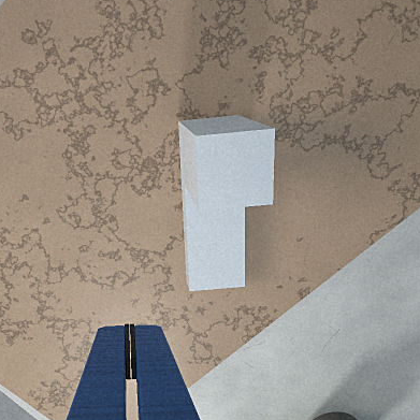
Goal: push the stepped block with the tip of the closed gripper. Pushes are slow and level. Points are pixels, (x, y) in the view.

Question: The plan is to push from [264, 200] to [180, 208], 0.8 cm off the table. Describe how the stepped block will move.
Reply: It slides, and turns clockwise by about 50° (seen from above).
